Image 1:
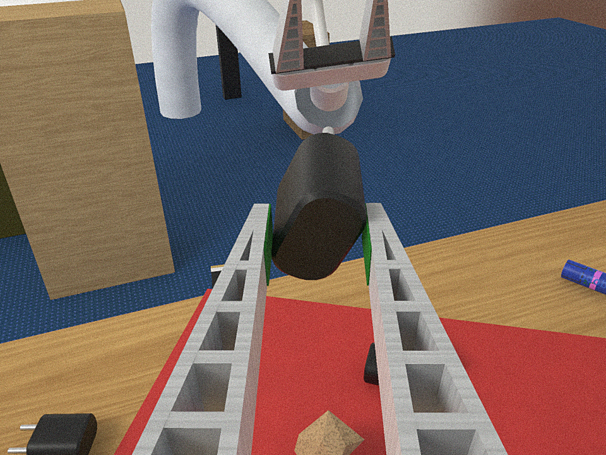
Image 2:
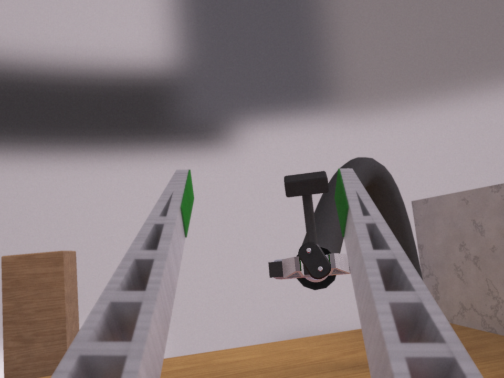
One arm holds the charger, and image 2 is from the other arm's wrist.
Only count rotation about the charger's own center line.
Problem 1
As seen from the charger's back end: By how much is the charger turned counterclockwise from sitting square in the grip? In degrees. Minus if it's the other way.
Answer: -26
